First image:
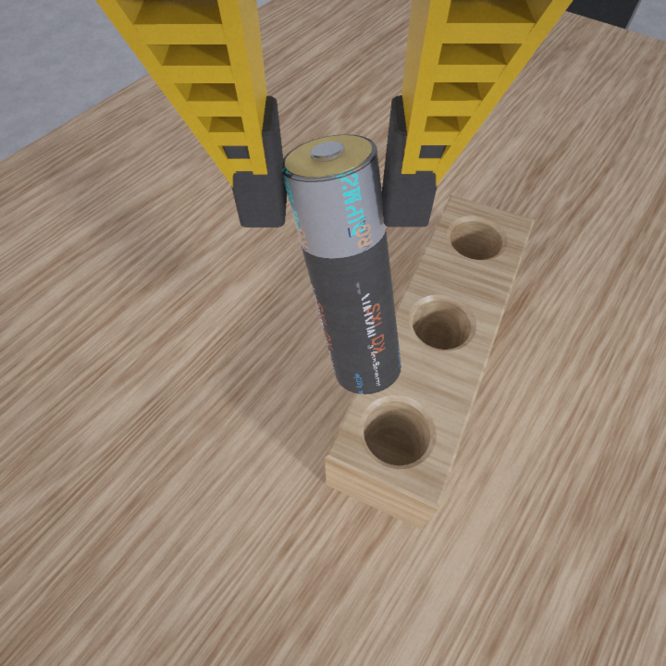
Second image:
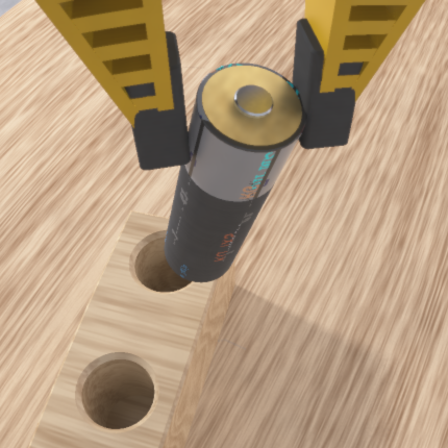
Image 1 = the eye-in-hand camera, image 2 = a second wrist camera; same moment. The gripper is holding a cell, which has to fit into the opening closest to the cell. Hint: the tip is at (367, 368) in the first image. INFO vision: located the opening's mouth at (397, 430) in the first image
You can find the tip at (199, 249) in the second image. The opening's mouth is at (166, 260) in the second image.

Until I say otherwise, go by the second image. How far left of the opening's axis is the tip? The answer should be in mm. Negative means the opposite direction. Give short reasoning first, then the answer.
Tip at (199, 249), opening at (166, 260)
Gap along the axis ≈ 21.5 mm
Pushed straight in, it lands at (203, 287)
Its miss has a component of 32.0 px right
Scale that way ≈ 2.99 px/mm
Offset = 32.0 / 2.99 = 10.7 mm
Answer: -10.7
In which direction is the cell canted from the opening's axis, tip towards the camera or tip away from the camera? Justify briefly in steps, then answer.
Tip at (199, 249)
50 mm back along its center line: (231, 159)
If it were straight, that would be at (185, 122)
The difference has a component of 36.7 px towards the camera
At about 3.13 px/mm, that's 36.7 / 3.13 = 11.7 mm
Its rear end leans asin(11.7 / 50) = 14° that way, so its tip points away from the camera
Answer: away
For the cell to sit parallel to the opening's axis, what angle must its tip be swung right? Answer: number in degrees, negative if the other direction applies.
10
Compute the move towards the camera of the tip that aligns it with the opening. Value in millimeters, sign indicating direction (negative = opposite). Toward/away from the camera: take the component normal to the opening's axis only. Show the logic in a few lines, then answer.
The second image: tip at (199, 249), opening at (166, 260)
The first image: tip at (367, 368), opening at (397, 430)
Let g be the gap along the axis, d the offset away from the second image's camera, and s the offset to the right in the second image
s ≈ 10.7 mm
In the second image it looks 1.3 mm out along the axis: 0.57 g + 0.82 d - 0.04 s = 1.3
In the first image it looks 15.2 mm out along the axis: 0.37 g - 0.87 d - 0.34 s = 15.2
Solving: g = 21.2 mm, d = -12.6 mm
Answer: -12.6
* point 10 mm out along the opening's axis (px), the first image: (401, 419)
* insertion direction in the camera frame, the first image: [0.00, 0.52, 0.85]
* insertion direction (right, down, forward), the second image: [0.00, 0.52, 0.85]
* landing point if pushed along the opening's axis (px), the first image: (364, 396)
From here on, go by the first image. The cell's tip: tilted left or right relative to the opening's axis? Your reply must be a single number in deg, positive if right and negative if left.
13
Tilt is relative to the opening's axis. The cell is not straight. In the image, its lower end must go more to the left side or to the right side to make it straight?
left
